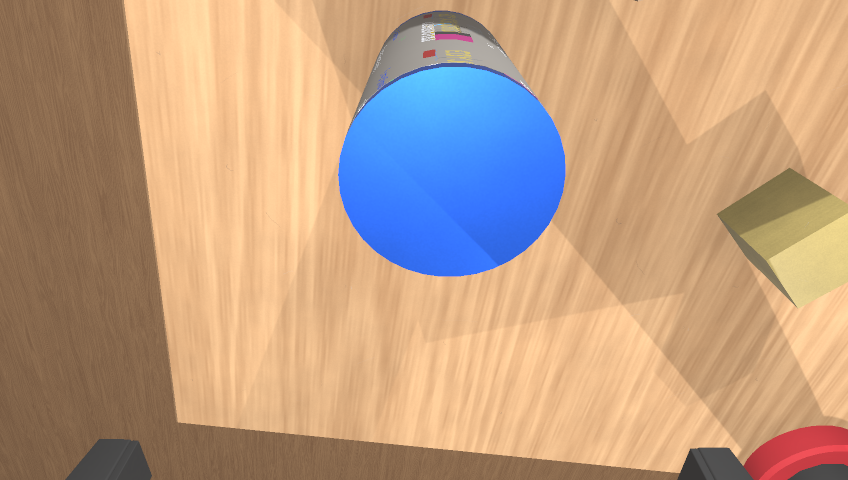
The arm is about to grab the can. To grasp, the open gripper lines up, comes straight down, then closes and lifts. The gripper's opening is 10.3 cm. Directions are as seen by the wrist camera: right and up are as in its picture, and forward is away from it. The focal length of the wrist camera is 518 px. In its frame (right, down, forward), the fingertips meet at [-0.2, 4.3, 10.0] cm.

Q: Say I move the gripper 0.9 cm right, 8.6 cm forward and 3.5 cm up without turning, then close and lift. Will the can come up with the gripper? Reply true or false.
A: false

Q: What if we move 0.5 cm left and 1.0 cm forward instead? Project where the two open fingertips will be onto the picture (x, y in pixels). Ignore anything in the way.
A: [148, 438] and [635, 444]

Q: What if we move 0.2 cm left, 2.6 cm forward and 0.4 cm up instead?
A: [195, 395] and [621, 401]

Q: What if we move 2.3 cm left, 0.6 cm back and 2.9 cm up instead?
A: [0, 312] and [570, 322]

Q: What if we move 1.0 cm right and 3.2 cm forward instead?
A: [254, 404] and [659, 410]

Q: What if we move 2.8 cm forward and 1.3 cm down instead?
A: [207, 463] and [625, 469]
